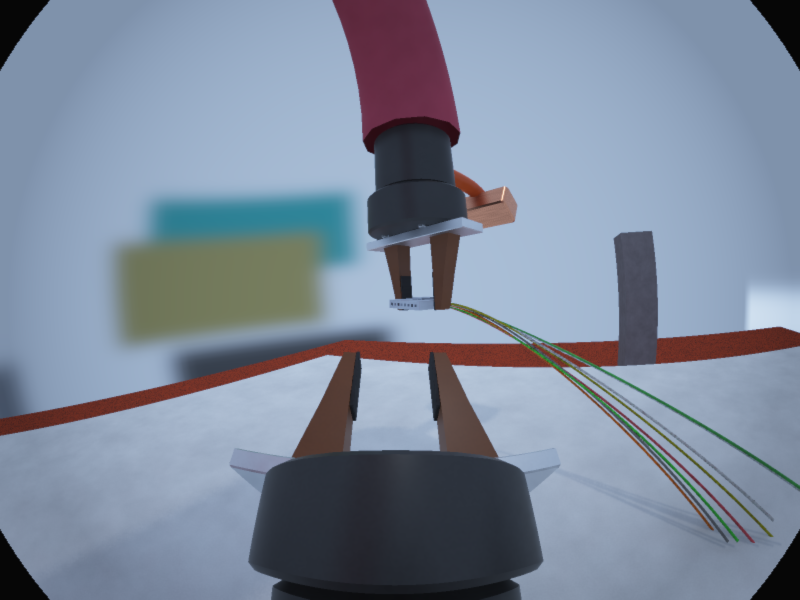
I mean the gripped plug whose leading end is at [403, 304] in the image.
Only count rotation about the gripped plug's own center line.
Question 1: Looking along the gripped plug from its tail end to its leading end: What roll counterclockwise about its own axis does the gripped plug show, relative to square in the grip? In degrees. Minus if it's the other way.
4
